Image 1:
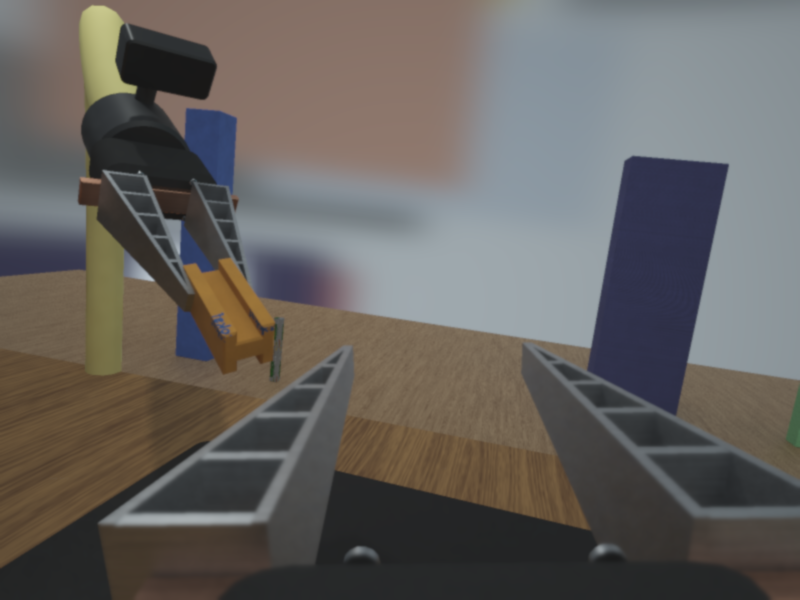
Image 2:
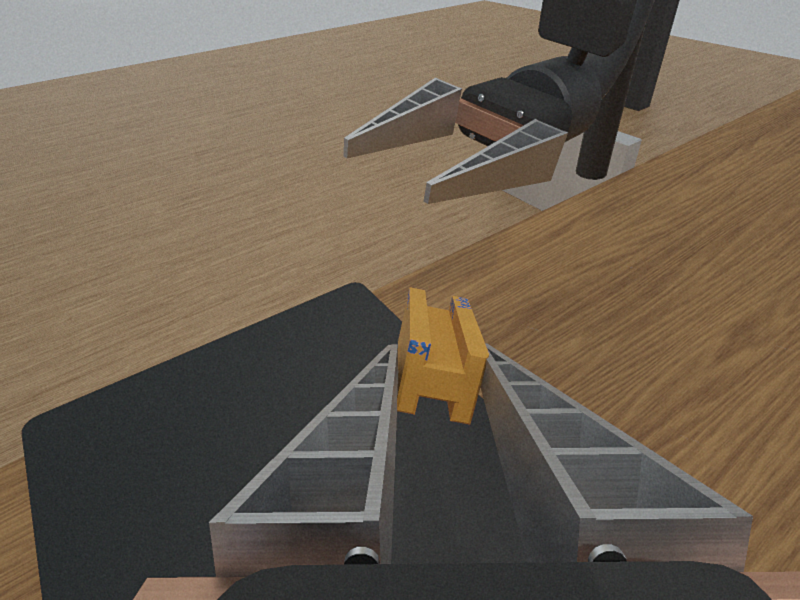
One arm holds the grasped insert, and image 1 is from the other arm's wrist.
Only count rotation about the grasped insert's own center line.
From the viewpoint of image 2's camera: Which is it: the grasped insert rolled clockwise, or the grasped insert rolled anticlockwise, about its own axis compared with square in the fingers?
clockwise
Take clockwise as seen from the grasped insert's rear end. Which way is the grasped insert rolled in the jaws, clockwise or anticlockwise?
clockwise
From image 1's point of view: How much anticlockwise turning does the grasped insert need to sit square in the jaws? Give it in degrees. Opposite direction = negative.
-12.5
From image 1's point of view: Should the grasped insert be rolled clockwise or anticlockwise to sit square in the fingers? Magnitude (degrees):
clockwise, 12.5 degrees
